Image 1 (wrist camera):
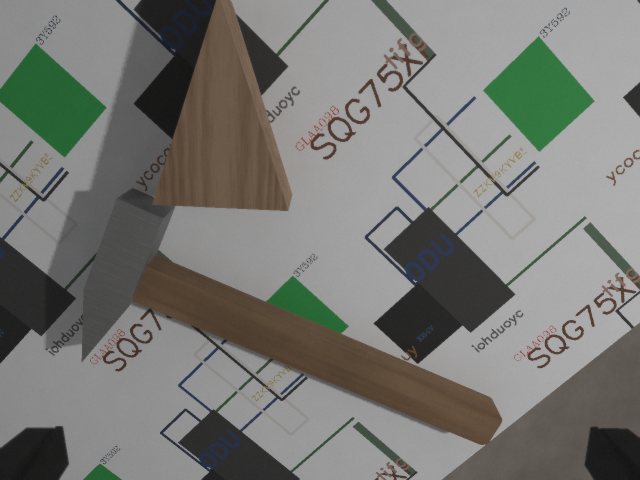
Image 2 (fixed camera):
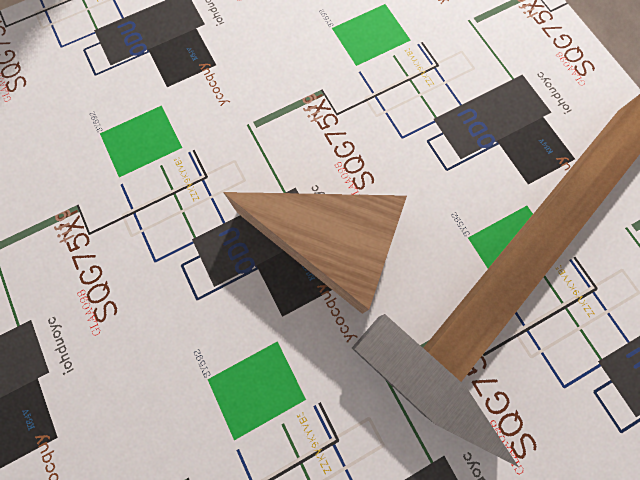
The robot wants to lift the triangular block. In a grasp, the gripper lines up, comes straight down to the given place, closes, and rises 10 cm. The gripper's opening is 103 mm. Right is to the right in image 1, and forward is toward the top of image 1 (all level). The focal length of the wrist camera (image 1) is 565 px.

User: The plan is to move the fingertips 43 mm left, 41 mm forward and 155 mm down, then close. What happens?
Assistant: It's held firmly, and lifts cleanly.

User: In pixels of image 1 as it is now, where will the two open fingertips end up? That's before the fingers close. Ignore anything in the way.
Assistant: [110, 138] and [344, 137]
